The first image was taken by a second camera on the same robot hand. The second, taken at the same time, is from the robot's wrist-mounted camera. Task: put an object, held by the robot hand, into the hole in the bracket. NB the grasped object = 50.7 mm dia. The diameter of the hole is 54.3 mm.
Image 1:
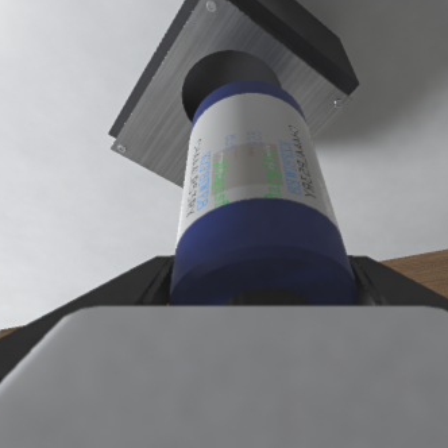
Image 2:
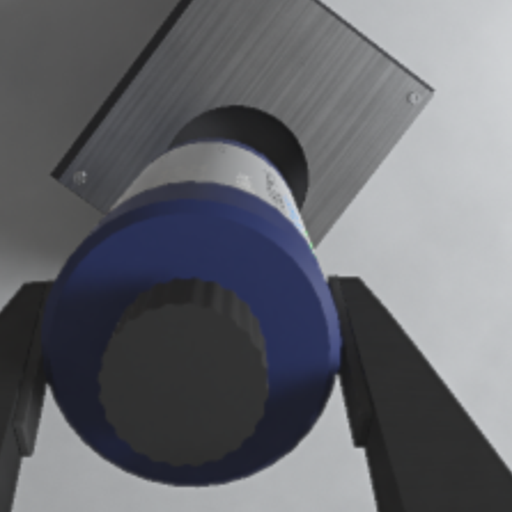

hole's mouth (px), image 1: [232, 101]
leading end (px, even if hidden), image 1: [249, 132]
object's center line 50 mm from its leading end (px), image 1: [255, 206]
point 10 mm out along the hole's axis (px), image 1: [231, 109]
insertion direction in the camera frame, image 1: [0.00, -0.65, 0.76]
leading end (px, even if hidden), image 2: [211, 218]
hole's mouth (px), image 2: [235, 178]
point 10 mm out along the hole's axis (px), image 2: [237, 183]
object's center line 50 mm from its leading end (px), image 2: [202, 268]
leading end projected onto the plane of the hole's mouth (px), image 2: [208, 193]
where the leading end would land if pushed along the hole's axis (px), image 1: [251, 91]
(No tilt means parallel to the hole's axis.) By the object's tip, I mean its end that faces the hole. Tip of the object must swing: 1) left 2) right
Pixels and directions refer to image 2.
1
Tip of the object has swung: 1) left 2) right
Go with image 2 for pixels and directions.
2
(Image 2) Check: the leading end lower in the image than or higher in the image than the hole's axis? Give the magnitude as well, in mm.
lower, 5.3 mm
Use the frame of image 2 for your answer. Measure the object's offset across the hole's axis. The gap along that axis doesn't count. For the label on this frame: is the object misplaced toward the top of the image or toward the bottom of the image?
Bottom
